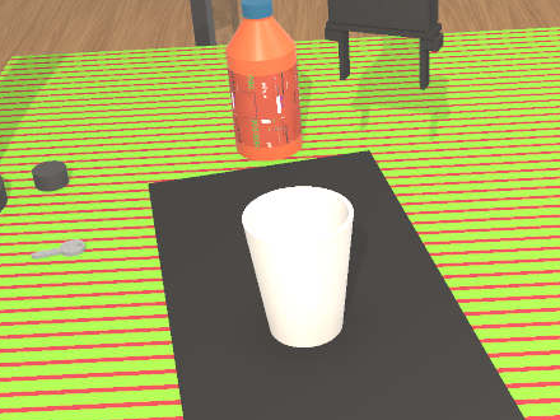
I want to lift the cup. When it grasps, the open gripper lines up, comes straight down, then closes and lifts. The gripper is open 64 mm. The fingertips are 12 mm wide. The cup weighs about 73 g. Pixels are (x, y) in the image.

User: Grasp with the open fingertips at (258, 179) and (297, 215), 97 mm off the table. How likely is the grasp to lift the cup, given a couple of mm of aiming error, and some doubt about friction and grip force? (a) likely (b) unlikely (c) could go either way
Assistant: c
